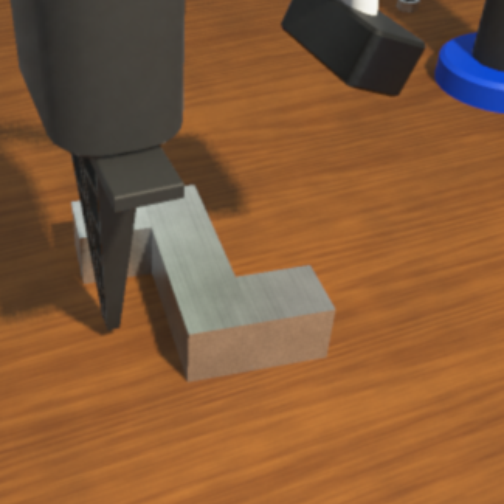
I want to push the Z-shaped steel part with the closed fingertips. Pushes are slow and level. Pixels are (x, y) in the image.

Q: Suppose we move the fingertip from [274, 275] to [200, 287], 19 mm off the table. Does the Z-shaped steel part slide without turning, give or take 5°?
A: No
